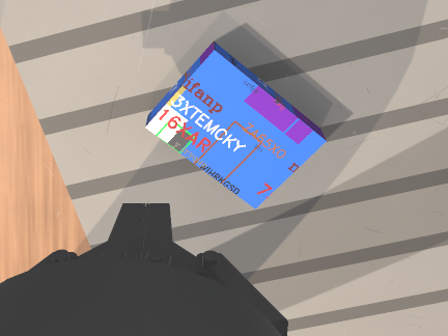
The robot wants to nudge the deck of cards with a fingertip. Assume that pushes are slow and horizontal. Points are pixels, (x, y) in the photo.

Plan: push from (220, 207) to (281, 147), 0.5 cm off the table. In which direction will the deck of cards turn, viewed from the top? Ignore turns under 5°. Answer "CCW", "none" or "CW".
CCW
